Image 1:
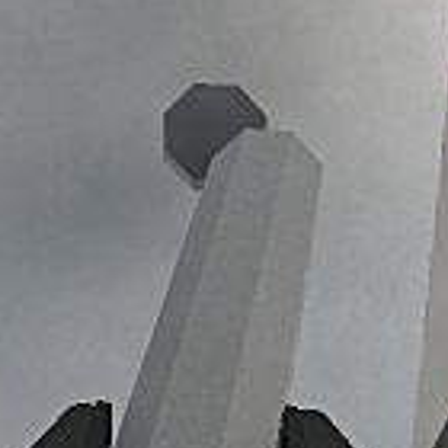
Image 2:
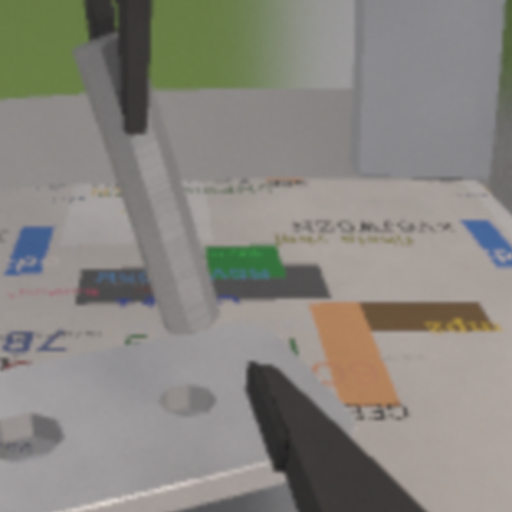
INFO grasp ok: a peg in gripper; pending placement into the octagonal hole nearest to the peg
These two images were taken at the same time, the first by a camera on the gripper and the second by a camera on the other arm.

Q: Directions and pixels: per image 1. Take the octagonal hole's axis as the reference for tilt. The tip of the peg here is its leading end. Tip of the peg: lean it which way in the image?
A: Left
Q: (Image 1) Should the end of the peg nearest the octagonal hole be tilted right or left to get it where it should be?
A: left
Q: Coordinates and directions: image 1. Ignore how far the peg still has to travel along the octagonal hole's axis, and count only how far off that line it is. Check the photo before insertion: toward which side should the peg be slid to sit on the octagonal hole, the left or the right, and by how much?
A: The left, 5.9 mm
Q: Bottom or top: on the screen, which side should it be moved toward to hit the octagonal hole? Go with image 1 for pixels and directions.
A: top
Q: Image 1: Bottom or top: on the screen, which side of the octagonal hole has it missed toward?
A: bottom
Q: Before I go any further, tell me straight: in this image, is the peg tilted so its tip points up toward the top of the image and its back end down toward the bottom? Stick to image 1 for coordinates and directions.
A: Yes
